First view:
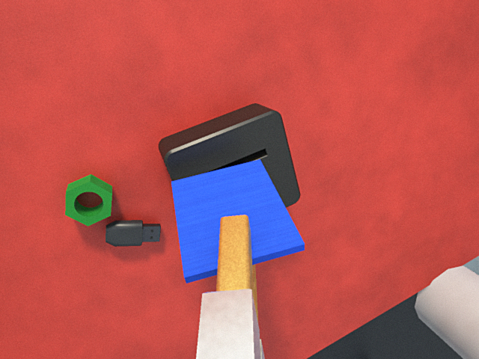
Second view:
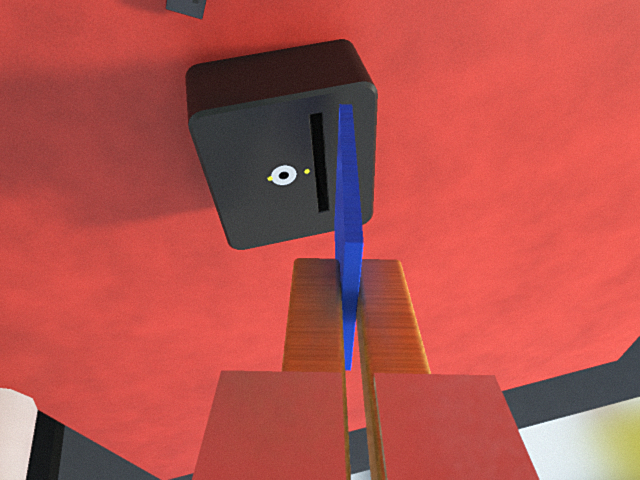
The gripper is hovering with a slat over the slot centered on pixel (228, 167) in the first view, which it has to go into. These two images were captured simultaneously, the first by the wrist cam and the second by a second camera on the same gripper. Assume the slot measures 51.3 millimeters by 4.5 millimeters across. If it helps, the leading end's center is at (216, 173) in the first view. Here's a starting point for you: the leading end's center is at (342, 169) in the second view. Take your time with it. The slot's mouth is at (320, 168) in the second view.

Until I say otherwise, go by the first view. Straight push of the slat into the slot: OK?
Not yet. Tilt the slat's back end 5° right and 14° toward the top of the picture, pivoting on its leading end. Twist it 5° counterclockwise, as seen from its back end. Move the slat 11.3 mm right and 2.6 mm toward the bottom of the picture. Then push it straight in.

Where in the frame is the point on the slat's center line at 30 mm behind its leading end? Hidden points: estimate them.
(227, 206)

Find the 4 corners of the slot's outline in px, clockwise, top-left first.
(188, 180), (265, 148), (267, 155), (190, 187)

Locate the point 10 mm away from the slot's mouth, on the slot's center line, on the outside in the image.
(233, 172)

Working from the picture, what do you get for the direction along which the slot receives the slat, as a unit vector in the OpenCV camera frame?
[-0.32, -0.34, 0.89]

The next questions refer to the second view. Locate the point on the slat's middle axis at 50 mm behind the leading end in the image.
(346, 268)

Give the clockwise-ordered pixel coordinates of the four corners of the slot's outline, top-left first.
(309, 115), (322, 113), (328, 210), (318, 212)

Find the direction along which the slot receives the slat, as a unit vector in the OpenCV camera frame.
[-0.21, -0.75, 0.63]

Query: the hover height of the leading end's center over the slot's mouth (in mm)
14.0 mm

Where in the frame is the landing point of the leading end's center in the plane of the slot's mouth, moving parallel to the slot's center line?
(333, 145)

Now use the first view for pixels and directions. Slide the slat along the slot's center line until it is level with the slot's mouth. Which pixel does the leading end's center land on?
(210, 165)

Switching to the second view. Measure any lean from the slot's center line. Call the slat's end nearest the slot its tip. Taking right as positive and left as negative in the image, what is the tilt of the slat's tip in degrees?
10°

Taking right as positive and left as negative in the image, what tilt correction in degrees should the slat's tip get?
-10°
